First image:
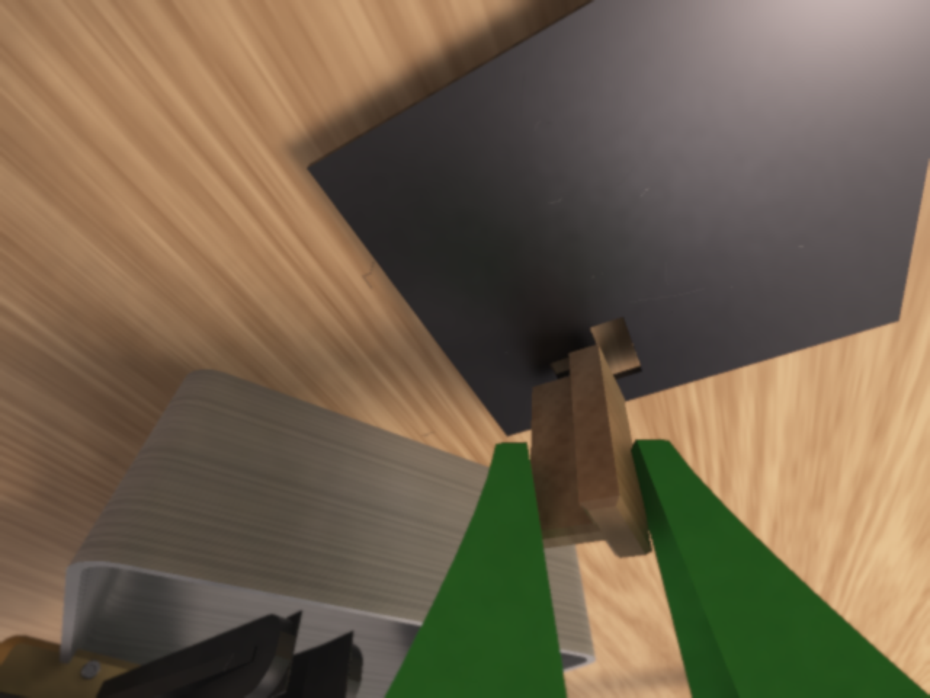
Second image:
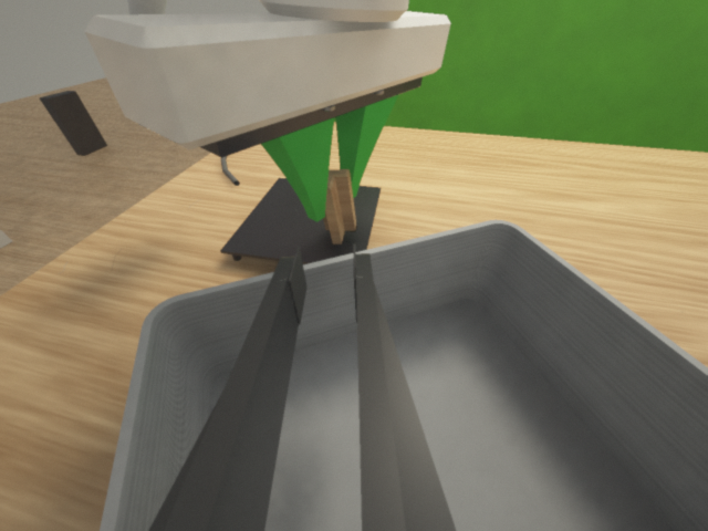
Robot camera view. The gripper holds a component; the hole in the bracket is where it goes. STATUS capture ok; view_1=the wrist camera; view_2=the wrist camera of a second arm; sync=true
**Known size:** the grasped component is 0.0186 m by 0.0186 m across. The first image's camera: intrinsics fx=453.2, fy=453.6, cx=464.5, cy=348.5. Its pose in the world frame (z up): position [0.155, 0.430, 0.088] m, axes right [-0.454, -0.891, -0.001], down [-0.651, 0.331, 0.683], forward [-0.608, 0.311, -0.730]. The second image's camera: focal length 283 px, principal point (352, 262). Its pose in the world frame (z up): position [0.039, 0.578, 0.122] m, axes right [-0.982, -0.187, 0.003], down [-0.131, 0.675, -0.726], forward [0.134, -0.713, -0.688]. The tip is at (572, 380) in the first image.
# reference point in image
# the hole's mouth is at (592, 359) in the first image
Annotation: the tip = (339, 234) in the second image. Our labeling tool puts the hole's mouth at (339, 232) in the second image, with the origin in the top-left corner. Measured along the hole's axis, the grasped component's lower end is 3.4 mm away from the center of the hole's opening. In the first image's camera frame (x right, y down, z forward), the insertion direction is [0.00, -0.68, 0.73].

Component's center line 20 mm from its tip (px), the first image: (577, 448)
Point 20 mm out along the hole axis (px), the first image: (612, 426)
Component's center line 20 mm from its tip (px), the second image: (334, 208)
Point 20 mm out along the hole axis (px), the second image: (339, 206)
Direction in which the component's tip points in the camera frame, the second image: [0.11, 0.67, 0.74]
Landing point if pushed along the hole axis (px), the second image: (340, 238)
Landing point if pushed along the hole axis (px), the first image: (570, 370)

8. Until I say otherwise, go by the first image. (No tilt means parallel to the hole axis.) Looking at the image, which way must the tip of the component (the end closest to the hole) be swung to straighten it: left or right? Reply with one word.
left

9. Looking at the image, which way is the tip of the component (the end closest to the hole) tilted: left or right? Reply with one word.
right

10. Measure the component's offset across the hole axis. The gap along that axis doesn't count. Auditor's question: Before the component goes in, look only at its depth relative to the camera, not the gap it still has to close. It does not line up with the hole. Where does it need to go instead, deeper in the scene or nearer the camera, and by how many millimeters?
Nearer the camera, 2 mm

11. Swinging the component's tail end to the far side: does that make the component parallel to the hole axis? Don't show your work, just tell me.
Yes

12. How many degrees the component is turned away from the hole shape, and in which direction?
3° counterclockwise

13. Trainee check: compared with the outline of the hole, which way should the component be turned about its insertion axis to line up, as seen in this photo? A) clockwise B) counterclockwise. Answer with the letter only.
A
